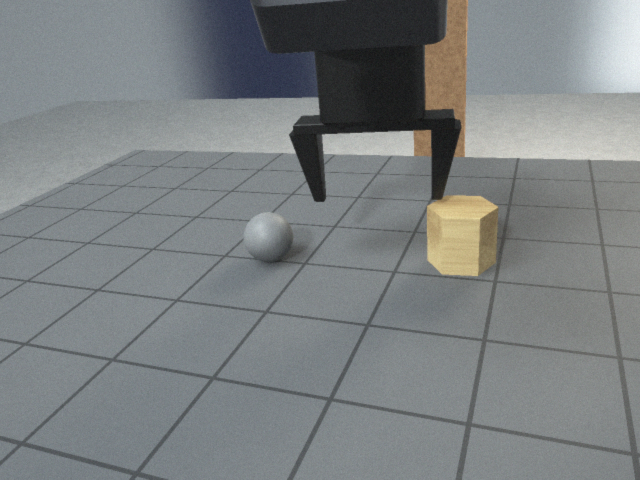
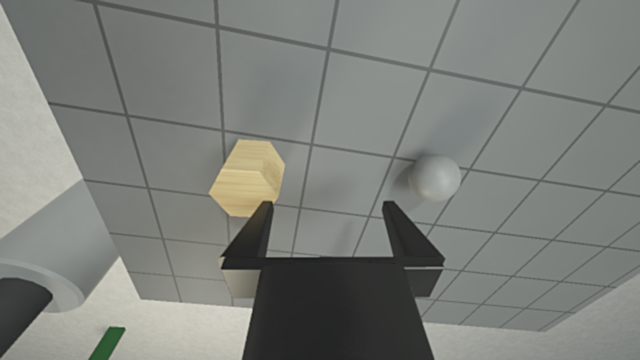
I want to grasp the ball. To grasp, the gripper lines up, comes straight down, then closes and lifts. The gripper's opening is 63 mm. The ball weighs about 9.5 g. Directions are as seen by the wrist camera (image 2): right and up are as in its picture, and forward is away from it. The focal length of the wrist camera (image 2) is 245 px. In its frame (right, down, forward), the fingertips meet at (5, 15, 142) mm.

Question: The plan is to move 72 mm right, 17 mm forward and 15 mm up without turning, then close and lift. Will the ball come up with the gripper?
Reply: Yes
